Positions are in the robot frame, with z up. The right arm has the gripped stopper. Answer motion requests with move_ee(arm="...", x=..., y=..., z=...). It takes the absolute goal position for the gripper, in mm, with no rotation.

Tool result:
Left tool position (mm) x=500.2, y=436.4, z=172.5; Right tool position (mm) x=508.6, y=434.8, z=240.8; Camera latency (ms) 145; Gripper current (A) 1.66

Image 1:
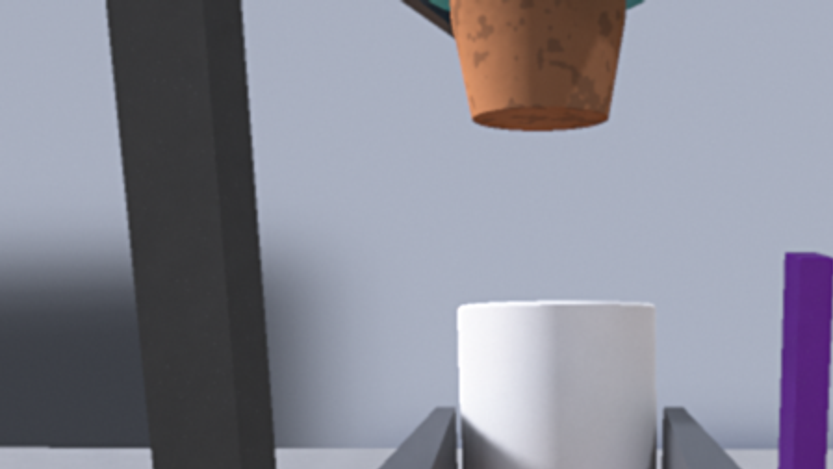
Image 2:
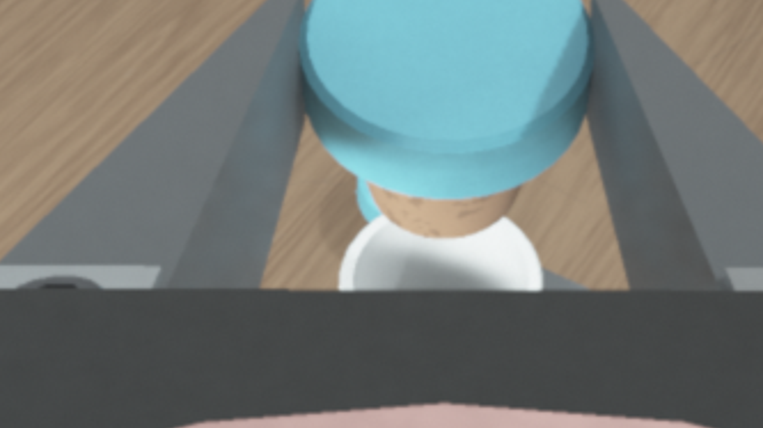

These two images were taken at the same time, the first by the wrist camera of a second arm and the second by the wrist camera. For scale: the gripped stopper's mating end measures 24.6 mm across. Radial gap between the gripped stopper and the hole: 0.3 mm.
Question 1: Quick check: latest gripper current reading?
1.66 A
